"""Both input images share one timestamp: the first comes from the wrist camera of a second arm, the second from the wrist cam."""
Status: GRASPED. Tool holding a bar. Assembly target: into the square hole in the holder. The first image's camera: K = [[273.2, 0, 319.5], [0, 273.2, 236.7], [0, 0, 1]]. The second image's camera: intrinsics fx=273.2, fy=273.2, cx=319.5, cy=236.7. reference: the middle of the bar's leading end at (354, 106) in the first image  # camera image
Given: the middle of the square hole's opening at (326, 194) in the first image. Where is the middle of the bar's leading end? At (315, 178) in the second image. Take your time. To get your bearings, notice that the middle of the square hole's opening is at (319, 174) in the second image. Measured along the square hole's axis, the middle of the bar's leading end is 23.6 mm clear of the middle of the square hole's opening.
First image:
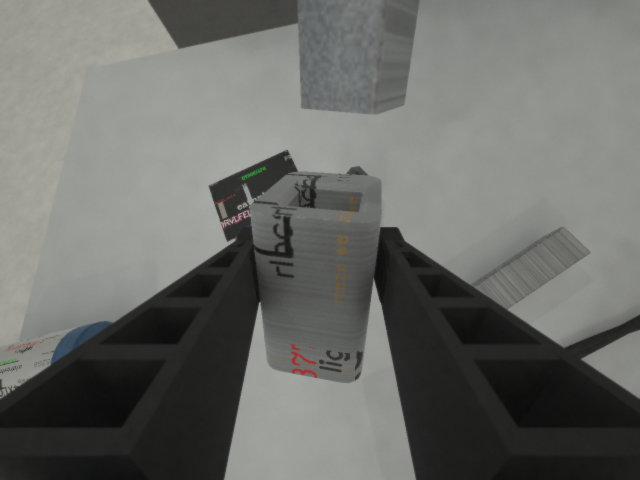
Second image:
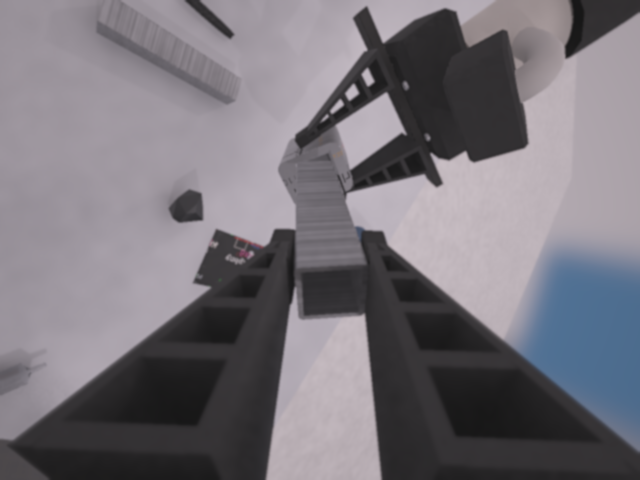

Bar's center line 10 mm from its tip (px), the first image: (357, 58)
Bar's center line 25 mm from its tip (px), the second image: (317, 196)
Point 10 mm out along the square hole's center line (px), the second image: (319, 179)
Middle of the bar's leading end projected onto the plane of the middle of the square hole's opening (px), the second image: (316, 164)

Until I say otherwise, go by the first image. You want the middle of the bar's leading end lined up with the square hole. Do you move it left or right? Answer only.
Left
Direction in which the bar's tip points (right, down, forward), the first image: [0.00, 0.85, 0.53]

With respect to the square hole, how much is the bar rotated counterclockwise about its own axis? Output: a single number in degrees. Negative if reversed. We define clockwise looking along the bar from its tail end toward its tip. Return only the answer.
-21.2
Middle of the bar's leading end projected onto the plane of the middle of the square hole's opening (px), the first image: (348, 196)

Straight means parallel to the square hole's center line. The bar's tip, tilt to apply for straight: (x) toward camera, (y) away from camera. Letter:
x

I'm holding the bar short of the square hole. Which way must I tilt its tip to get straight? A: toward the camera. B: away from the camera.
A

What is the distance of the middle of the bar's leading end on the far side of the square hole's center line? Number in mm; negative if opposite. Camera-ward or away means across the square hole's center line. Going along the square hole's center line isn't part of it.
-1

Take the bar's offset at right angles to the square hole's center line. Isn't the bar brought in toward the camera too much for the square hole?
Yes

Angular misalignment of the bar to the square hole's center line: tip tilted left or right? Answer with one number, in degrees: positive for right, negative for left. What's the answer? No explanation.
0.6
